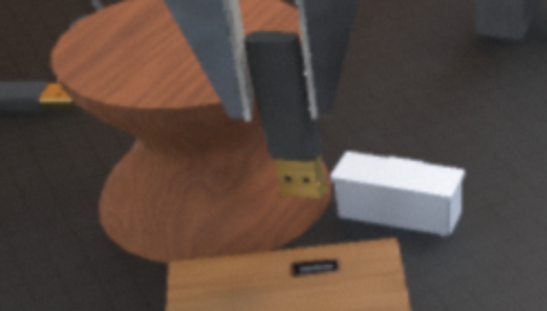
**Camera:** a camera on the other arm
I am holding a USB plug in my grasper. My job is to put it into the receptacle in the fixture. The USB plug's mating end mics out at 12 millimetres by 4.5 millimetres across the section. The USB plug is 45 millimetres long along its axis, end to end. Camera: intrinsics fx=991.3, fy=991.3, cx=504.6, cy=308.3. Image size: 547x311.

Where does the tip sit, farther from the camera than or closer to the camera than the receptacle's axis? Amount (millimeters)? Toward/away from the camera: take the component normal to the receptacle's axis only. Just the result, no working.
Farther, 3 mm
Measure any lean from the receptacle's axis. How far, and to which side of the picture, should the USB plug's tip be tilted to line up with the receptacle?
4° to the left
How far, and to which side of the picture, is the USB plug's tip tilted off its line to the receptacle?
4° to the right
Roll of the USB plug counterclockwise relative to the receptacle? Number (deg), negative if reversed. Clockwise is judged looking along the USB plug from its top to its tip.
-27
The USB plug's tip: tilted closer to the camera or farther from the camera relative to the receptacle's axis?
Closer
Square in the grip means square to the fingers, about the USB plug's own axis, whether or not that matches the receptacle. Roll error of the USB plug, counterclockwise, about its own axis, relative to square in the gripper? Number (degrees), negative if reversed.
-22
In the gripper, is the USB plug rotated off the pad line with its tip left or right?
Right
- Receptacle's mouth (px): [316, 267]
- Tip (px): [304, 193]
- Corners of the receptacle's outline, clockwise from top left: [293, 264], [337, 259], [338, 270], [294, 275]
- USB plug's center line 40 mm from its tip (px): [274, 55]
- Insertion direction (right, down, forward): [-0.02, 0.75, 0.67]
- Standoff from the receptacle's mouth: 24 mm
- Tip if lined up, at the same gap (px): [307, 199]
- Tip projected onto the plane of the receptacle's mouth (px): [313, 261]
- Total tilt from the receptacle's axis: 7°
